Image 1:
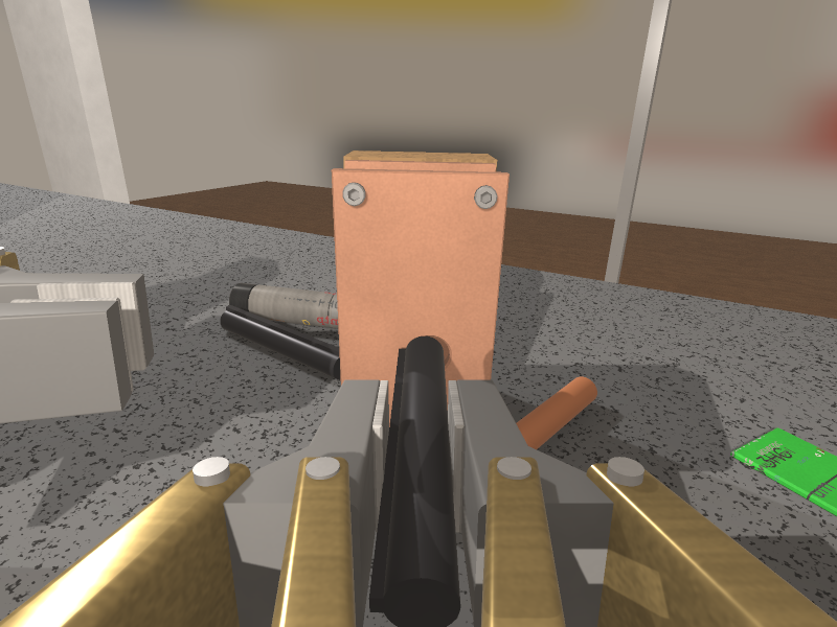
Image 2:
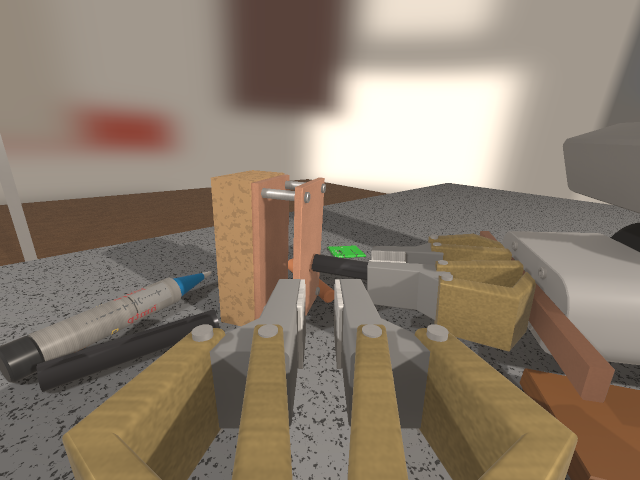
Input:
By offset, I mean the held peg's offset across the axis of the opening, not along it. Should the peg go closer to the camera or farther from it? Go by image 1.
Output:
Farther
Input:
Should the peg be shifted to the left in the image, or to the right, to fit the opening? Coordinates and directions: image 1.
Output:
It should be shifted to the right.
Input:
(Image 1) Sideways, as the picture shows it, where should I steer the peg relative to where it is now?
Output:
Further right
